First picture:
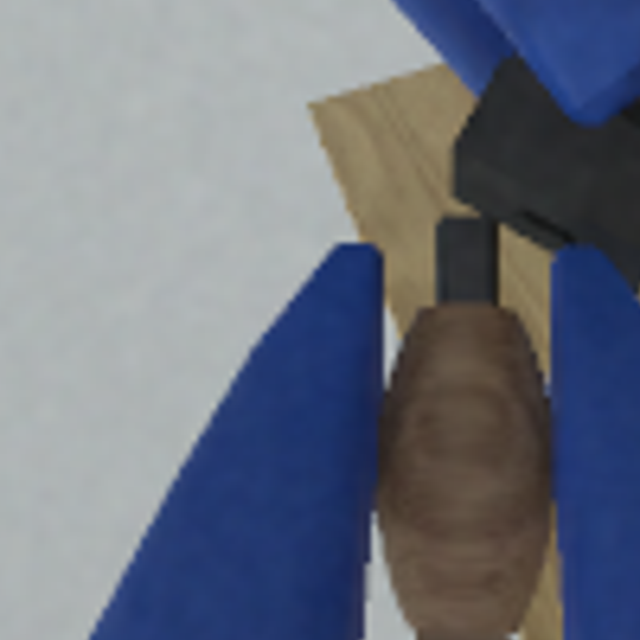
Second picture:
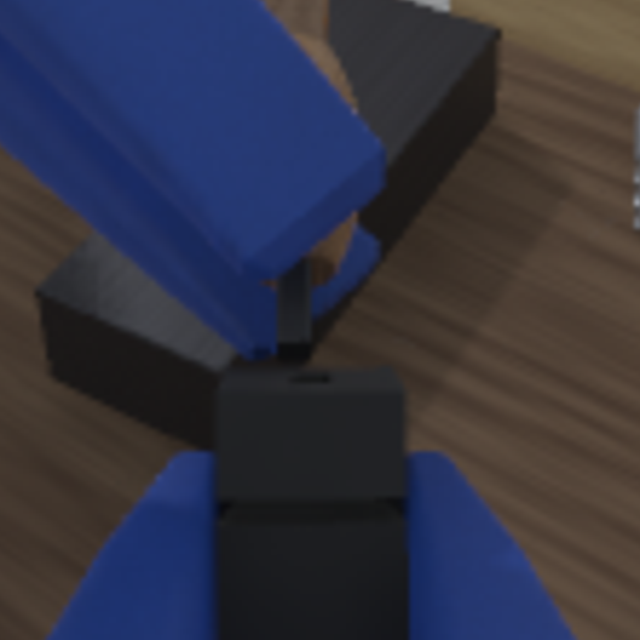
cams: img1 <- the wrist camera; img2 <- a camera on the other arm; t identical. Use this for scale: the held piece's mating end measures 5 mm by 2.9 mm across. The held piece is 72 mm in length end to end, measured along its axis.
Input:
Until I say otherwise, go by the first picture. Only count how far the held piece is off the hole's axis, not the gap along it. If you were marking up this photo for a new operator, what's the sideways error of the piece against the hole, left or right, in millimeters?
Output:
Left, 6 mm

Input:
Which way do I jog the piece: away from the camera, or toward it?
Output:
away

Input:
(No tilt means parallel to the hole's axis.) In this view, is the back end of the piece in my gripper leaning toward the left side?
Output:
No

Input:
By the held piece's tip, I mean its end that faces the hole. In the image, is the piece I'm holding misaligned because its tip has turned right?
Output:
No
